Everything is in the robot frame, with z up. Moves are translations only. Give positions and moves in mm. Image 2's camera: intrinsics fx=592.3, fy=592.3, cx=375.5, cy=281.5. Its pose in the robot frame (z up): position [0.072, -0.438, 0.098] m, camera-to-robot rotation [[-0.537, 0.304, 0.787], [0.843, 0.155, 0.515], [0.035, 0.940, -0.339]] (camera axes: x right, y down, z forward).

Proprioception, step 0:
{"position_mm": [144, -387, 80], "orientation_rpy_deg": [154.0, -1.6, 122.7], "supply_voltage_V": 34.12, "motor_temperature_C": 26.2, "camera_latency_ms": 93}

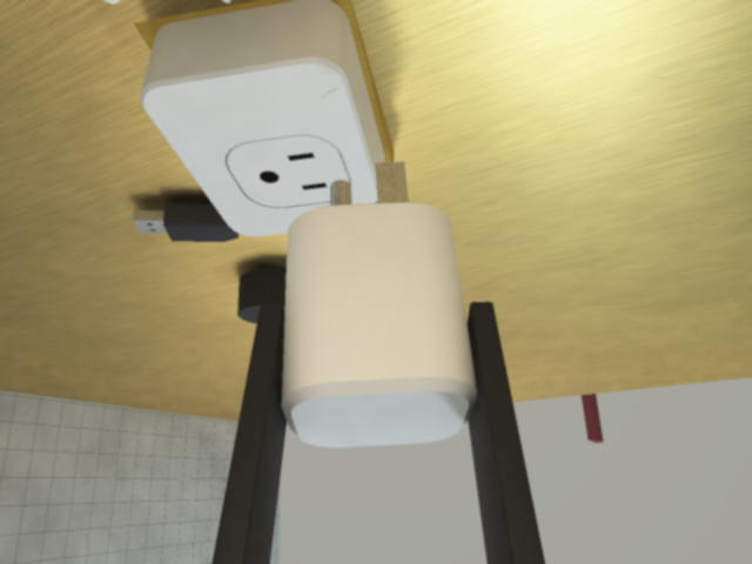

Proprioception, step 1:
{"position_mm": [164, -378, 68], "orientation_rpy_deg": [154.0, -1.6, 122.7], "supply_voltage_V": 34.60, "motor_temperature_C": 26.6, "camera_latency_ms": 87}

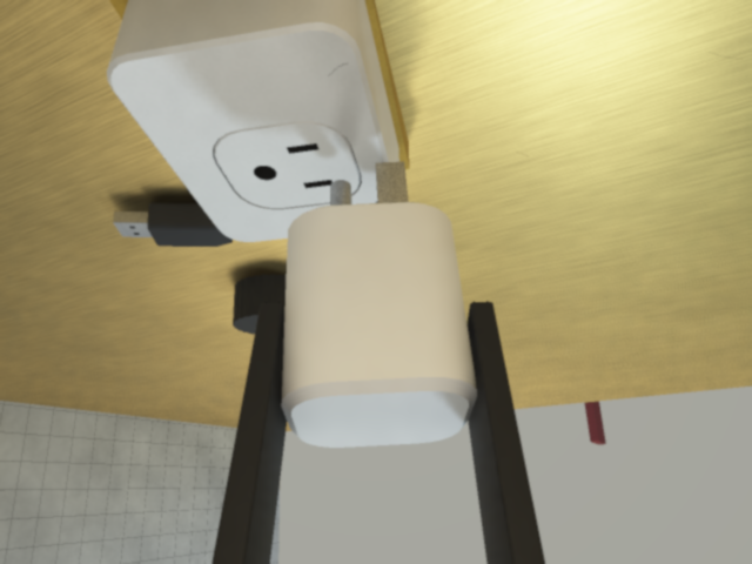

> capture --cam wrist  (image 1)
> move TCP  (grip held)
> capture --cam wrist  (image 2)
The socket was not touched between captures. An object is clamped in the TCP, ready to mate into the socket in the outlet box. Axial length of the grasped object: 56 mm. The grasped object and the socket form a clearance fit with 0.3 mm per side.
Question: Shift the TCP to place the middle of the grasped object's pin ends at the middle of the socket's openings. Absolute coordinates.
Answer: [174, -392, 63]
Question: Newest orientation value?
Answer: [154.0, -1.6, 122.7]
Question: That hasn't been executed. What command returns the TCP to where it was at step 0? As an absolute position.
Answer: [144, -387, 80]
